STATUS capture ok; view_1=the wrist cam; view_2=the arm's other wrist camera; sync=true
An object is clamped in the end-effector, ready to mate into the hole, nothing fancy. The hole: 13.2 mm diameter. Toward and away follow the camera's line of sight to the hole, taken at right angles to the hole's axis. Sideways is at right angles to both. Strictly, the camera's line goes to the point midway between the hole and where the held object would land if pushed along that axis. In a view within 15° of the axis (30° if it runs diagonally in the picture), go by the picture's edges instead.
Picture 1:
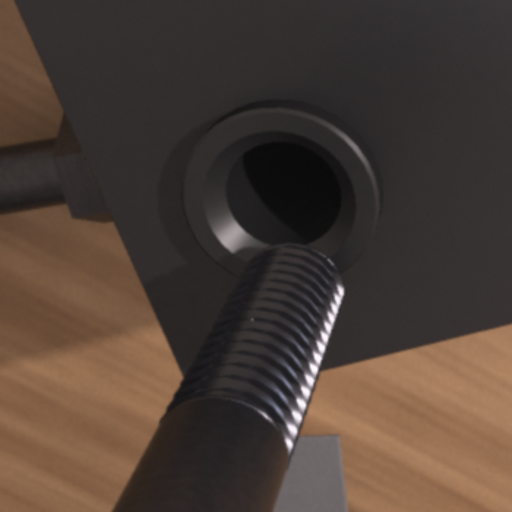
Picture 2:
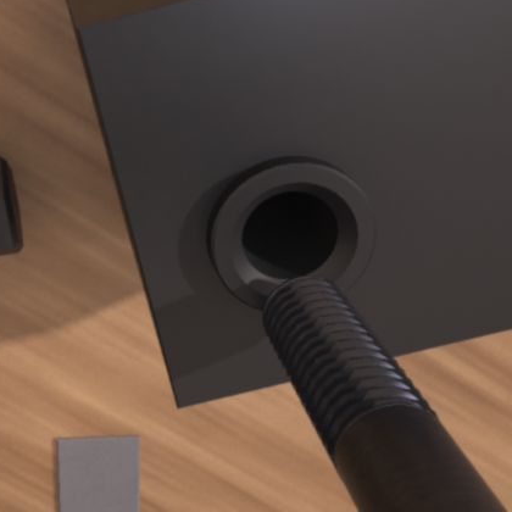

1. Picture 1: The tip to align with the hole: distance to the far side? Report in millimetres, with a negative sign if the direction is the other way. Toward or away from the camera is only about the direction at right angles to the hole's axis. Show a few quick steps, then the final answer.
Picture 1: tip at [293, 287], hole at [279, 202]
Picture 2: tip at [303, 312], hole at [294, 242]
Let g be the gap along the axis, d the offset away from picture 1's camera, and s the offset to the right in picture 1
s ≈ 5.5 mm
In picture 1 it looks 7.6 mm out along the axis: 0.46 g + 0.89 d - 0.04 s = 7.6
In picture 2 it looks -4.4 mm across the axis (right is positive): -0.9 d + 0.43 s = -4.4
Solving: g = 2.5 mm, d = 7.5 mm
Answer: -7.5
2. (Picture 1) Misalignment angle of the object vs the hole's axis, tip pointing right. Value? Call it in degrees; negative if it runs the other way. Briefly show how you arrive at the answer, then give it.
Tip at [293, 287]
30 mm back along its center line: [218, 459]
If it were straight, that would be at [218, 459]
The difference has a component of 0.0 px left
At about 11.81 px/mm, that's 0.0 / 11.81 = 0.0 mm
Its rear end leans asin(0.0 / 30) = 0° that way
Answer: 0
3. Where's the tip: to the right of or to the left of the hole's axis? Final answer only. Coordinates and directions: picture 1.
Right
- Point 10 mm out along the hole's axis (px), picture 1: [257, 242]
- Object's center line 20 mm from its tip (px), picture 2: [358, 399]
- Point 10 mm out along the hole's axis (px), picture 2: [318, 275]
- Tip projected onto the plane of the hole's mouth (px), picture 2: [298, 303]
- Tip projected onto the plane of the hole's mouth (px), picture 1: [298, 276]
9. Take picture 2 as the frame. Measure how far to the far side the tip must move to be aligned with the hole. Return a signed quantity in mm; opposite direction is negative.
-8.4
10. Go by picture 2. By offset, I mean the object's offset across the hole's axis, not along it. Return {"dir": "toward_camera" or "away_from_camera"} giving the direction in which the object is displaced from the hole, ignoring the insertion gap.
{"dir": "away_from_camera"}
